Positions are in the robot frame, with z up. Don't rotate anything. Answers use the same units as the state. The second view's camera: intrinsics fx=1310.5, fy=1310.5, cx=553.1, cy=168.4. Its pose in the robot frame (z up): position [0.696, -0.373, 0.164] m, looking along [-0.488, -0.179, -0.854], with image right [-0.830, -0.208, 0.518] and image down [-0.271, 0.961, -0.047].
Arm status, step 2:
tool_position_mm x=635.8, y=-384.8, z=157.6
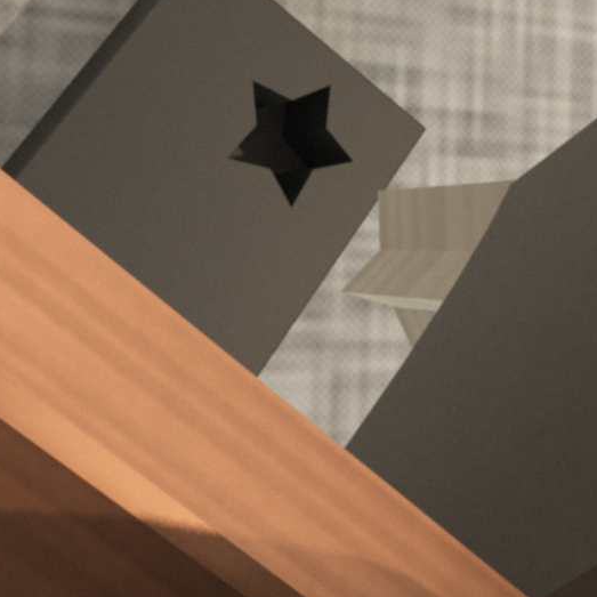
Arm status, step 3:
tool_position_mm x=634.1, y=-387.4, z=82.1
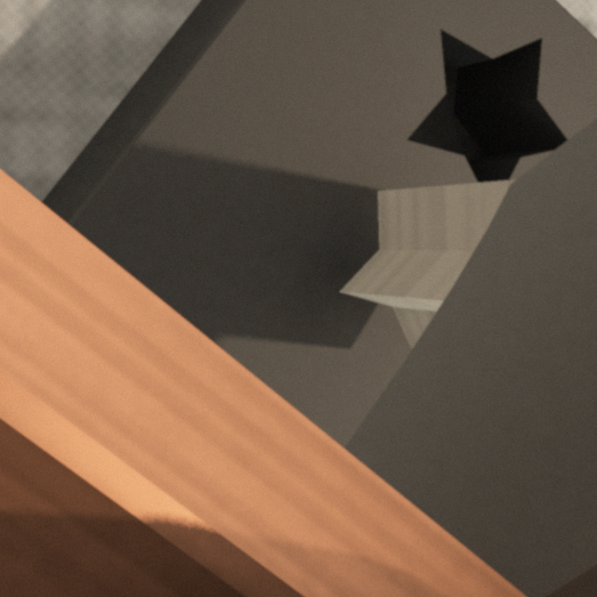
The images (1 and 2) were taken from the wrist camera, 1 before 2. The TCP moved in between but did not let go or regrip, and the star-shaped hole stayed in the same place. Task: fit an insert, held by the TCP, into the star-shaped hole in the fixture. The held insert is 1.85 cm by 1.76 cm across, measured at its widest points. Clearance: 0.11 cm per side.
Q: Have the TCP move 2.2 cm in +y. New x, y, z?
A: x=634.1, y=-365.4, z=82.1
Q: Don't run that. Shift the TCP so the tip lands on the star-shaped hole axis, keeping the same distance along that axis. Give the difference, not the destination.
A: x=-8.1, y=-20.8, z=0.0
